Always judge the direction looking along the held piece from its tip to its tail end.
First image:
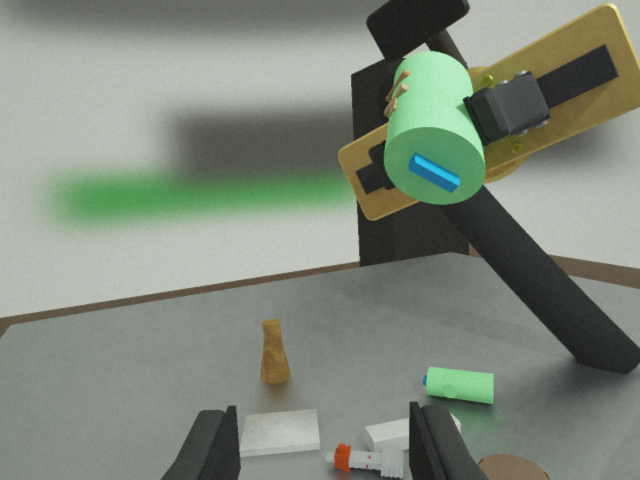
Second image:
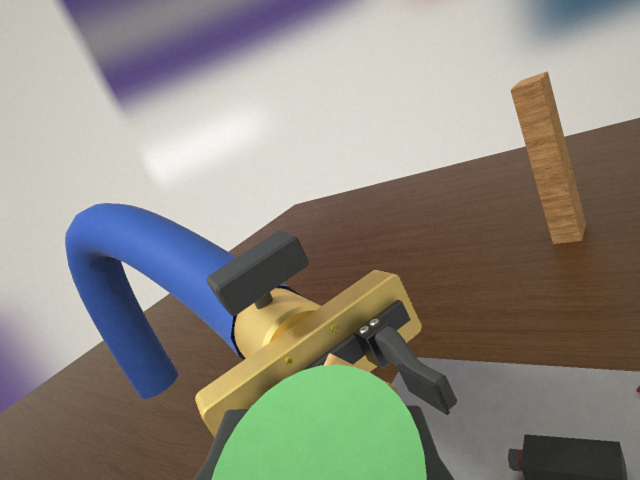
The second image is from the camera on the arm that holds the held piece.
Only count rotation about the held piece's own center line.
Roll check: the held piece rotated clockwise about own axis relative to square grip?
No

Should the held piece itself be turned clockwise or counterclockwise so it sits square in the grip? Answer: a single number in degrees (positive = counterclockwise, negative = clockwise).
-28

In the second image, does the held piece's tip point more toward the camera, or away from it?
Away
